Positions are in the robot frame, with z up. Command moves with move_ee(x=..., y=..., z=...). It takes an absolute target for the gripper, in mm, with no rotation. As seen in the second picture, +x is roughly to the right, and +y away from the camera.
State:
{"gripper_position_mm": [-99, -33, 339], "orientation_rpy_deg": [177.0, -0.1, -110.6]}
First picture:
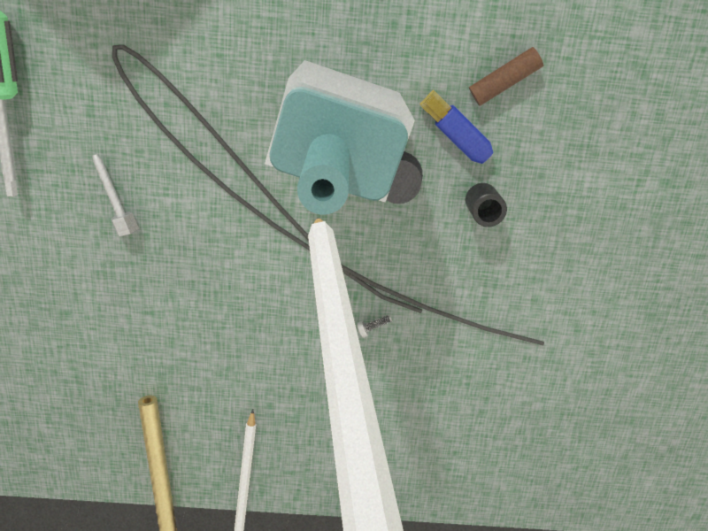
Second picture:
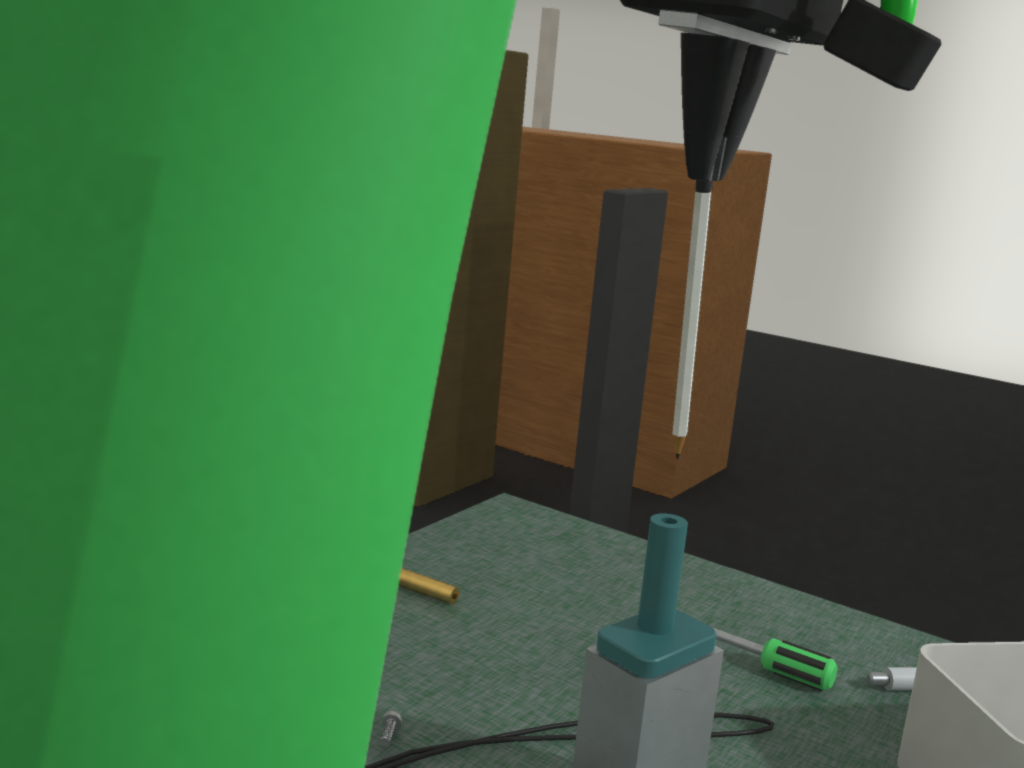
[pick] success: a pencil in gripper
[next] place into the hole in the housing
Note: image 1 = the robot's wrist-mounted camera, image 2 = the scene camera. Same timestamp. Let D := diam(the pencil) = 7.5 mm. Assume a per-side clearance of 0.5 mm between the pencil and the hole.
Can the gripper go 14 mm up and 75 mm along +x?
move_ee(x=-24, y=-33, z=353)
